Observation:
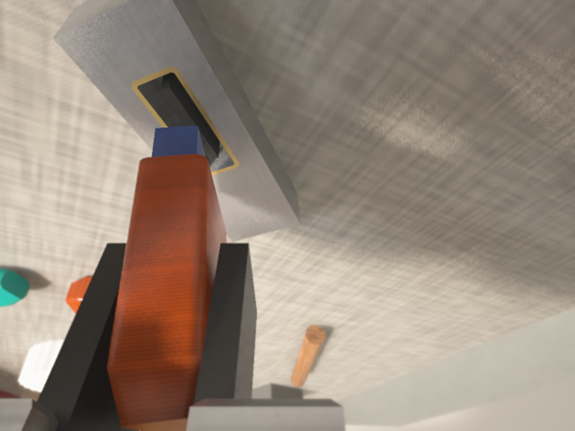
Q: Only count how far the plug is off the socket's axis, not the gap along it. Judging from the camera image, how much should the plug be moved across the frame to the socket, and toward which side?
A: 1.2 mm toward the left

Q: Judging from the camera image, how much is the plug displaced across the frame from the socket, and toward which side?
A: 1.2 mm toward the right

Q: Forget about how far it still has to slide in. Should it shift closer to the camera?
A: Yes

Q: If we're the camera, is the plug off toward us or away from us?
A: away from us

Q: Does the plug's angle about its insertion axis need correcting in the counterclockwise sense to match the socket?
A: Yes.

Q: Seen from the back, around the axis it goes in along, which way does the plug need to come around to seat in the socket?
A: Counterclockwise

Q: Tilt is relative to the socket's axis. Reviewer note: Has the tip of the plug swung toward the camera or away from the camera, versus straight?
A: The tip has swung 4° toward the camera.

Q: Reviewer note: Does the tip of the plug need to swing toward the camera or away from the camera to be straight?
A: The tip needs to swing 4° away from the camera.

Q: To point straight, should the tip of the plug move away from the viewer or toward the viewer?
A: away

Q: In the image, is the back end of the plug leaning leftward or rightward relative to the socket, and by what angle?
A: Rightward, 4°
